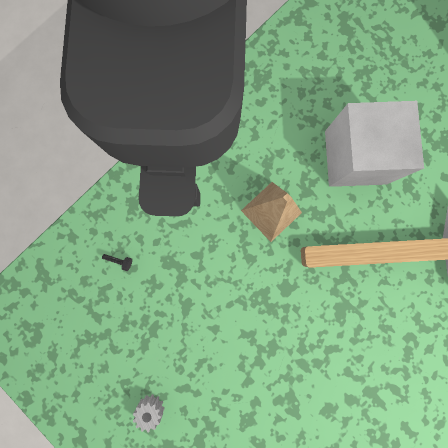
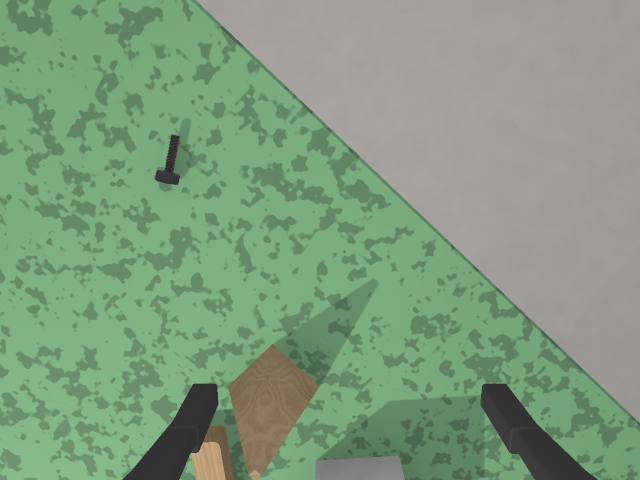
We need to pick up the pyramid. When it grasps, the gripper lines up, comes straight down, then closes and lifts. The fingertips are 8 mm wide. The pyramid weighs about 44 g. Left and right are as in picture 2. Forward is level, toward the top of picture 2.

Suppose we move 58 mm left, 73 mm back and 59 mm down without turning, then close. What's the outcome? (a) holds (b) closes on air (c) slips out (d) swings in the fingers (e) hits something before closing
a

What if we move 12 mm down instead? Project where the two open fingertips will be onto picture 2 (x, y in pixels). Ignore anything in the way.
(225, 378) and (470, 378)

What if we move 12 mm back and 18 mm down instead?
(229, 395) and (463, 395)

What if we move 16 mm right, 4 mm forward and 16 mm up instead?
(248, 410) and (540, 411)

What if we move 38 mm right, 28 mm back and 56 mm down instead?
(313, 381) and (507, 381)

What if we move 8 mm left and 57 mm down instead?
(228, 333) and (426, 333)

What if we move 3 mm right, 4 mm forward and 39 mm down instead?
(243, 343) and (459, 343)

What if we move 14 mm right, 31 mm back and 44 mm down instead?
(268, 399) and (471, 400)

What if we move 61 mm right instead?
(366, 395) and (631, 395)
